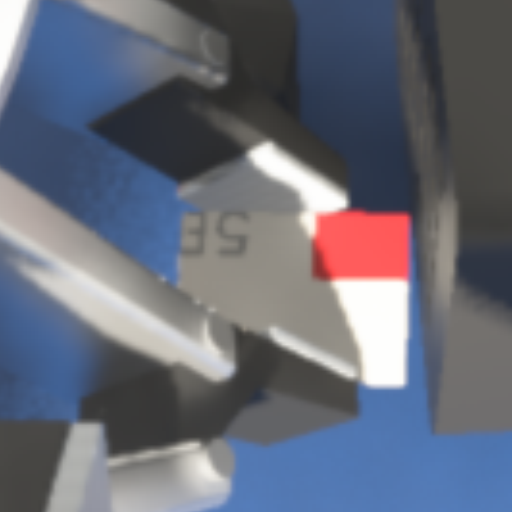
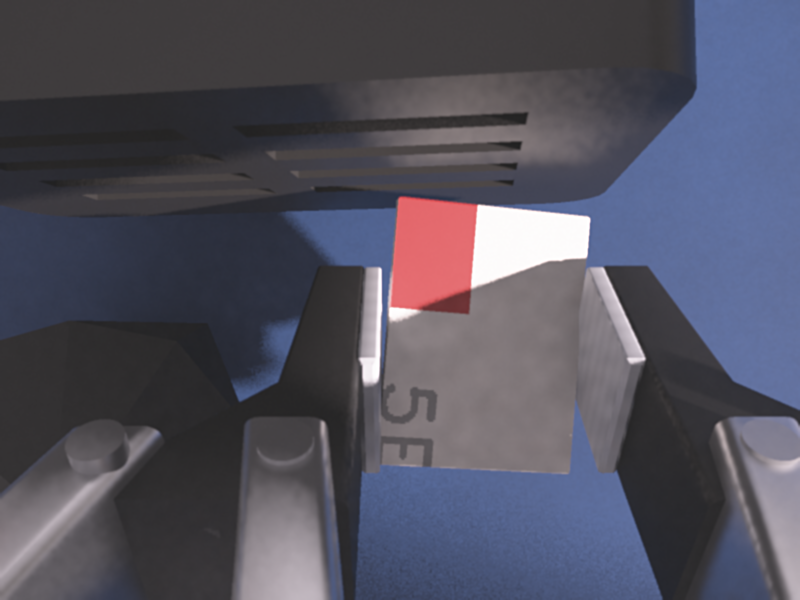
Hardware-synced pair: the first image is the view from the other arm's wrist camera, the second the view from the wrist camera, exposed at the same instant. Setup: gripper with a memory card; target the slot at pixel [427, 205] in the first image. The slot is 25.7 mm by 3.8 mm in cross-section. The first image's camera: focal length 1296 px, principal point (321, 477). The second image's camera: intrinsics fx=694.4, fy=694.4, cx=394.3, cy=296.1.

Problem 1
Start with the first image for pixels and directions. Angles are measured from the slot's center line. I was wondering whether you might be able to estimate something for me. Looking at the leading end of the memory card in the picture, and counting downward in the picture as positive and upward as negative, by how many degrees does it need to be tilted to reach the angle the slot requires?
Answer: -4°
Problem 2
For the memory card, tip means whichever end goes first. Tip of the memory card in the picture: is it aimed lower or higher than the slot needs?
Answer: lower
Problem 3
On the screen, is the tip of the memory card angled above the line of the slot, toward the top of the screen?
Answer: No
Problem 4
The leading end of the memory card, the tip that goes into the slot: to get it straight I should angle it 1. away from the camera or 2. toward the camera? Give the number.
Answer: 1
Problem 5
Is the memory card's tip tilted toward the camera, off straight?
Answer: Yes.
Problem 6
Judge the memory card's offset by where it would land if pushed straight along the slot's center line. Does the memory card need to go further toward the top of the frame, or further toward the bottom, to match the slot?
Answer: Further toward the top
